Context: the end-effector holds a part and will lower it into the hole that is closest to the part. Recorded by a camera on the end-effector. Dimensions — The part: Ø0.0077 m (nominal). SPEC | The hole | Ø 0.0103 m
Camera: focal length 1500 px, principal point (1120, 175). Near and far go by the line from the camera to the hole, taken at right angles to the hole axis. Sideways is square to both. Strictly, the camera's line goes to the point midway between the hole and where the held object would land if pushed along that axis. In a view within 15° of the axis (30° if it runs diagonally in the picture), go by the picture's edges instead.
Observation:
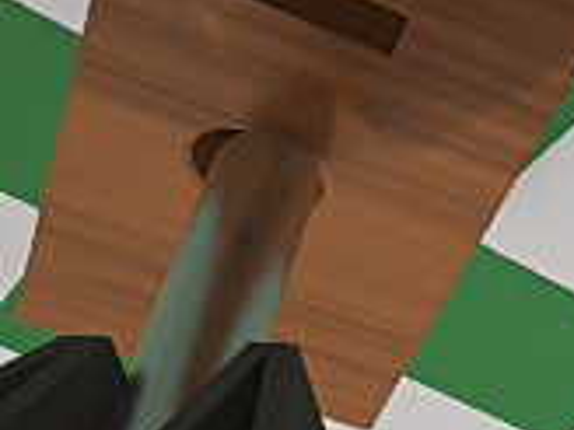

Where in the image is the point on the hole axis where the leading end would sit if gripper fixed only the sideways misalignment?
(253, 177)
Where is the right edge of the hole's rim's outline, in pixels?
(316, 201)
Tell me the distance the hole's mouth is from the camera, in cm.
14.5 cm
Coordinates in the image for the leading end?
(278, 142)
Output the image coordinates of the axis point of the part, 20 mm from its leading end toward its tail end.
(208, 335)
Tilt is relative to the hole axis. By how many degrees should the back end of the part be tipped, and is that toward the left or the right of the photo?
6.0°, toward the left.
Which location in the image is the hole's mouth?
(254, 175)
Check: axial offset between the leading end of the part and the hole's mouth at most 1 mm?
Yes
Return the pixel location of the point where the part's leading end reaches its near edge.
(285, 129)
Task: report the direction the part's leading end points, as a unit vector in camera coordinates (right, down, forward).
[-0.13, -0.72, 0.69]
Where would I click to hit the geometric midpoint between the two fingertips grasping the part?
(206, 408)
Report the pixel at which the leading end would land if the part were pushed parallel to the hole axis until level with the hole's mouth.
(279, 140)
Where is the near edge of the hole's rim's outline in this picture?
(273, 142)
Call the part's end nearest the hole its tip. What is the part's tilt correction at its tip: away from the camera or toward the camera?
The tip needs 5.5° toward the camera.
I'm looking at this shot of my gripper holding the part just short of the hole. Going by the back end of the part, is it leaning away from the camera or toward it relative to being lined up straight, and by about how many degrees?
Toward the camera, 5.5°
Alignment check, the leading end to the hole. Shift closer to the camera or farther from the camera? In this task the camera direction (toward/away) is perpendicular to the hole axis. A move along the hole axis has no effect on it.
Farther
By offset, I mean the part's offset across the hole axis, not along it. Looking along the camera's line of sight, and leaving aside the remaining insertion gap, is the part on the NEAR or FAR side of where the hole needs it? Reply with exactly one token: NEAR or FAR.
NEAR
